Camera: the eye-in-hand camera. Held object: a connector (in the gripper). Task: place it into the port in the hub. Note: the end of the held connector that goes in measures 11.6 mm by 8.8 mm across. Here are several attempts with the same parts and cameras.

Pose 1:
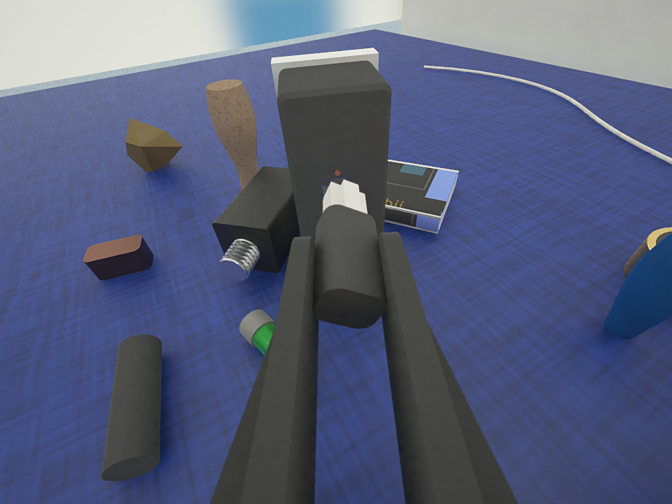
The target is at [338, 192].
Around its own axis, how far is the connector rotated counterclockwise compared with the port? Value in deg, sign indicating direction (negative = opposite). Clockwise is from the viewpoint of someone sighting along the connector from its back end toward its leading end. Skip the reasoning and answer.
-26

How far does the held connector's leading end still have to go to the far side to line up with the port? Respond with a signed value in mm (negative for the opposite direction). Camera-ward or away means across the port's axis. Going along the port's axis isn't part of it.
11.5

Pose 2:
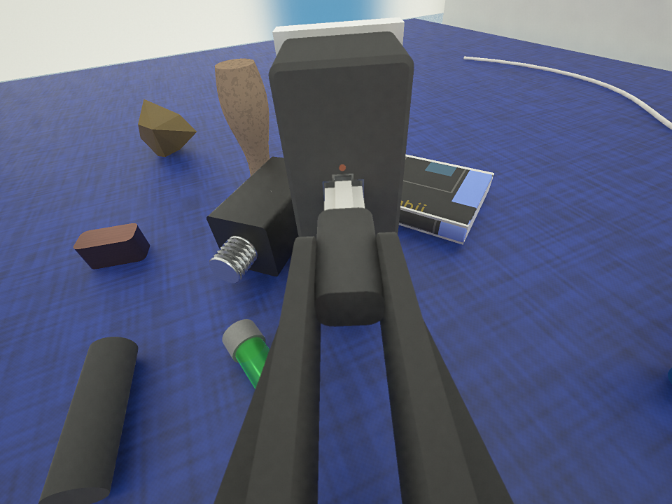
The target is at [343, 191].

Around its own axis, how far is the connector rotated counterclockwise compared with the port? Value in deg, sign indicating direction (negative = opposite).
0

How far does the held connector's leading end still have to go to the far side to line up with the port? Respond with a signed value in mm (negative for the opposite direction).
0.0

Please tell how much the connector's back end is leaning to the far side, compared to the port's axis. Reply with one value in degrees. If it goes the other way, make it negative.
0

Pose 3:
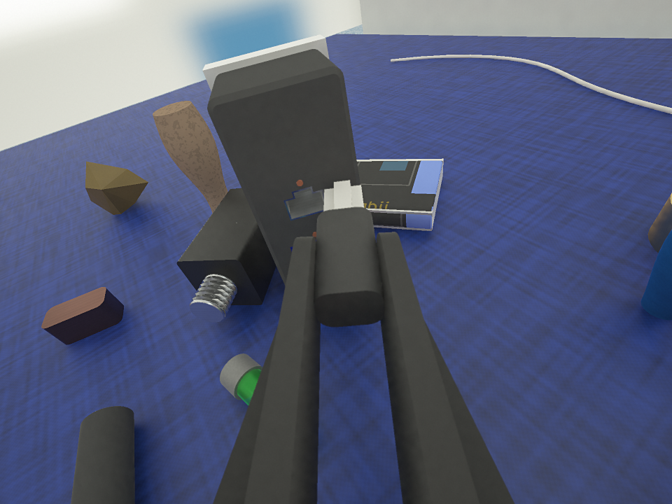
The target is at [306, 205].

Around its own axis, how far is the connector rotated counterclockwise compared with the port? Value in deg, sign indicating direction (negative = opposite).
-3

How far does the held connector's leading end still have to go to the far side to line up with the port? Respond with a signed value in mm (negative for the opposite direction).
0.9

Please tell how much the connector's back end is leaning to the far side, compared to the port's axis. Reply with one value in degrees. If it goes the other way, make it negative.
0
